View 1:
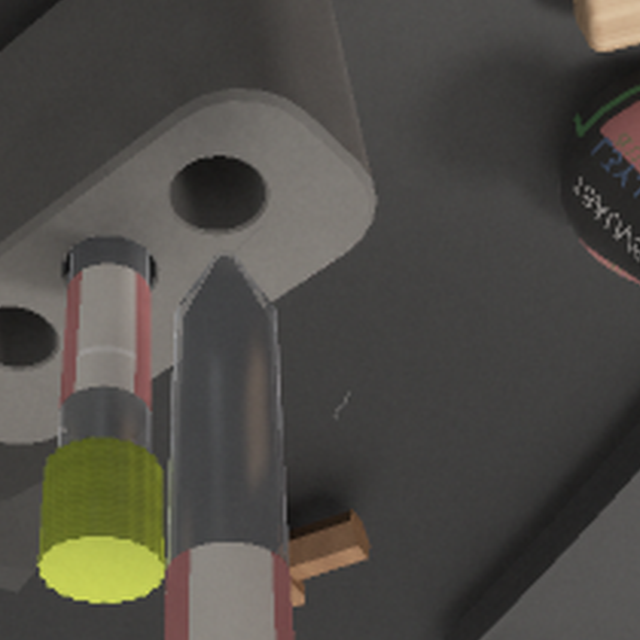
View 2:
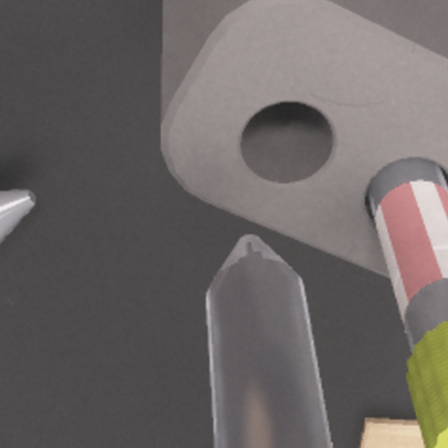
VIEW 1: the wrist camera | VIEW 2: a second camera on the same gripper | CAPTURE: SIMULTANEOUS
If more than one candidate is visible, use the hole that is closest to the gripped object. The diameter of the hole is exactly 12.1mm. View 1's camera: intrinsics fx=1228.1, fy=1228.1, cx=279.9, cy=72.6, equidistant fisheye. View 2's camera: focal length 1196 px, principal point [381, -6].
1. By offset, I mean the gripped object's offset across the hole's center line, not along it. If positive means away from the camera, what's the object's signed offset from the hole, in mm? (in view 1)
-6.3 mm
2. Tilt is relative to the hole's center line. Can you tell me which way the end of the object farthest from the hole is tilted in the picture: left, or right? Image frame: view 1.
Left
